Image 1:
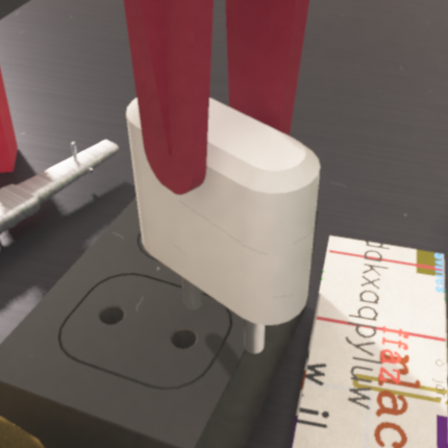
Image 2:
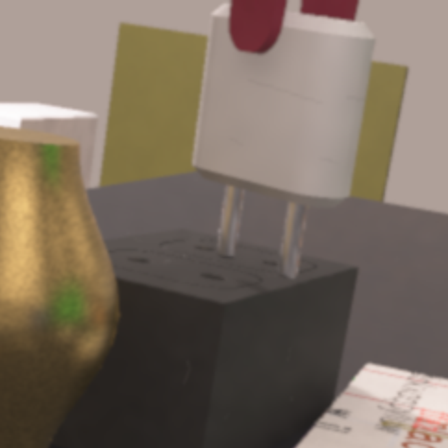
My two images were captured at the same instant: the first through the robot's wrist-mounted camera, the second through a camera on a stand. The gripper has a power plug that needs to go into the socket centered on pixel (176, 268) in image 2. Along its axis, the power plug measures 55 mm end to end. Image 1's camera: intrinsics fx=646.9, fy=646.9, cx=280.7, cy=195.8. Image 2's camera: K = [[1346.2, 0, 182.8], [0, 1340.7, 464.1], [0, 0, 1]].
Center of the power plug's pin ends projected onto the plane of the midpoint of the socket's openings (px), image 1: (222, 335)
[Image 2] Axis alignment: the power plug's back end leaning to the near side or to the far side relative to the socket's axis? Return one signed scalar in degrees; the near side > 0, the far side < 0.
2.2
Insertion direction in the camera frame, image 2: [-0.14, 0.94, 0.31]
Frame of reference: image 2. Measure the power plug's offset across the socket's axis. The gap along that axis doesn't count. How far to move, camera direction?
3.3 mm away from the camera.
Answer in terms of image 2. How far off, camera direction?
3.3 mm too close to the camera.
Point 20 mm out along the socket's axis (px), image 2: (188, 180)
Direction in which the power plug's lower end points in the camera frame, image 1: [-0.04, 0.78, 0.63]
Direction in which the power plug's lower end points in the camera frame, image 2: [-0.12, 0.93, 0.34]
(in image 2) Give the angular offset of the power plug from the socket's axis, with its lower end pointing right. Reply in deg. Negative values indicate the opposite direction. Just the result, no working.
1.0
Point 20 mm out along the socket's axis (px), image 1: (141, 263)
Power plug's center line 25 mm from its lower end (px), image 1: (221, 245)
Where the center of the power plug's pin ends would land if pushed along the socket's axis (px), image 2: (253, 282)
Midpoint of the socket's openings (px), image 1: (147, 326)
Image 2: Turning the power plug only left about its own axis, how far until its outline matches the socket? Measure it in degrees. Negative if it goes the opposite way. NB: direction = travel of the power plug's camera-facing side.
-19.6
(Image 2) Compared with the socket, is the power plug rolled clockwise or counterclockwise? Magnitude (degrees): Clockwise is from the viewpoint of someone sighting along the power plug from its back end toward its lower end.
Clockwise, 19.6°
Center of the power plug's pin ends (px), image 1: (223, 324)
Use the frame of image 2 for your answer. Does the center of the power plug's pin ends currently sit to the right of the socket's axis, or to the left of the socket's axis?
Right
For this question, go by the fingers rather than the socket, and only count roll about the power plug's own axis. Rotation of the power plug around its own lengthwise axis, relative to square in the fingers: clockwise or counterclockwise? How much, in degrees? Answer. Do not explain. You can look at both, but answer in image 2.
Counterclockwise, 5.5°
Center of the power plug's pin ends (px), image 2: (255, 266)
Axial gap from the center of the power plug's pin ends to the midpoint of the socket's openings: 3.7 mm
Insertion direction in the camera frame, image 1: [-0.06, 0.80, 0.59]
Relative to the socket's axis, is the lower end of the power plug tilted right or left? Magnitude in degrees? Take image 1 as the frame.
Right, 1.2°
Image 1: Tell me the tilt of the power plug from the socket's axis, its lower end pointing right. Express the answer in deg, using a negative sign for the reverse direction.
1.2
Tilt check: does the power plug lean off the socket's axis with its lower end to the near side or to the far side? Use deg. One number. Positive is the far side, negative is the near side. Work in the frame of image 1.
2.1
